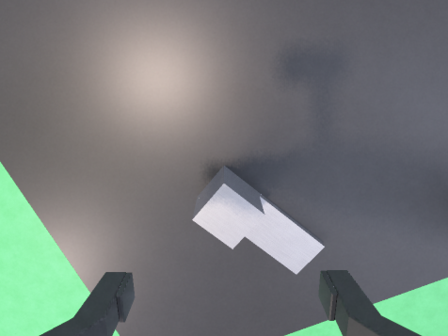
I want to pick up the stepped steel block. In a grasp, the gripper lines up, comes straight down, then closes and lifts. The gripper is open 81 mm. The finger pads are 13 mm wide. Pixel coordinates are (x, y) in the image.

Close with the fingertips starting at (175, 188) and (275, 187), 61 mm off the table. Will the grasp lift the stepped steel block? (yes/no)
no
